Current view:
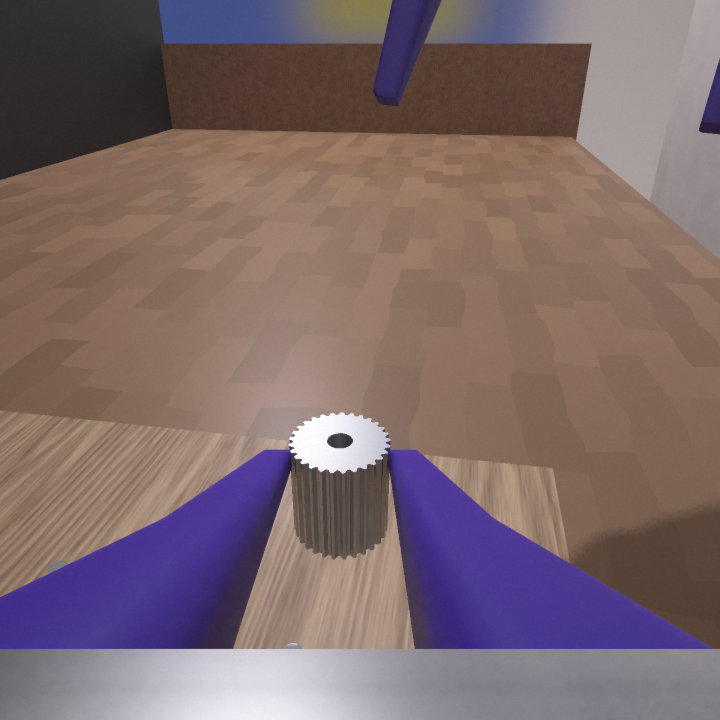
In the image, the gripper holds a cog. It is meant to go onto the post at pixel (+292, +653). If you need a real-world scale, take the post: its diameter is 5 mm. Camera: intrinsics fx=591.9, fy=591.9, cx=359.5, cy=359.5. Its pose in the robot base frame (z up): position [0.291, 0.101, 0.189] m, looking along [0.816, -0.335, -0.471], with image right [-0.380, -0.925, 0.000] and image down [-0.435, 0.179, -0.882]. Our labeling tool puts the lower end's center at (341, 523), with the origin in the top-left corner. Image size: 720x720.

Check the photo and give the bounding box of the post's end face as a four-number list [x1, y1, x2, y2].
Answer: [281, 643, 303, 663]
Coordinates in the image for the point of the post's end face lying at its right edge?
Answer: (303, 651)
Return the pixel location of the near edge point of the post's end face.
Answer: (292, 663)
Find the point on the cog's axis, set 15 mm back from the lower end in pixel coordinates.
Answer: (340, 470)
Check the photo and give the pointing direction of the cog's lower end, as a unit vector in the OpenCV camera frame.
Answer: [0.00, 0.88, 0.48]
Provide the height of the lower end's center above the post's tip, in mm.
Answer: 27.4
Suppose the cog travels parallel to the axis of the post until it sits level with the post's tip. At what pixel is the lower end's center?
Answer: (342, 608)
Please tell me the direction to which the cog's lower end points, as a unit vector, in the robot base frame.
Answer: [0.01, 0.00, -1.00]
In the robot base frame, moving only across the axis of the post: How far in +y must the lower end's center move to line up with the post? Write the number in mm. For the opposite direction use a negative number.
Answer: +14.8
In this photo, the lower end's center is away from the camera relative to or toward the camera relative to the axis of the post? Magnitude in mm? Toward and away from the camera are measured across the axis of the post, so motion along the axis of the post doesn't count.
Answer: 10.7 mm away
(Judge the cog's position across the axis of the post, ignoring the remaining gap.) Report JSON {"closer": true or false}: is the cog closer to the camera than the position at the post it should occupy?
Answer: {"closer": false}
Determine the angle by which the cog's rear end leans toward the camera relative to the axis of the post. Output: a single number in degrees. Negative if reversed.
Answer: 0
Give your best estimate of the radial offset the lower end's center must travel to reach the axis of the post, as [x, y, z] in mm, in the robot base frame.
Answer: [-6.8, 14.8, 0.0]
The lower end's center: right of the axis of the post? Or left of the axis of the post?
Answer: Right
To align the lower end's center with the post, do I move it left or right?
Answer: Left
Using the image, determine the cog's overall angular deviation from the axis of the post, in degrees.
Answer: 0
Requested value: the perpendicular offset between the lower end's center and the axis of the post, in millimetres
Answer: 16.3
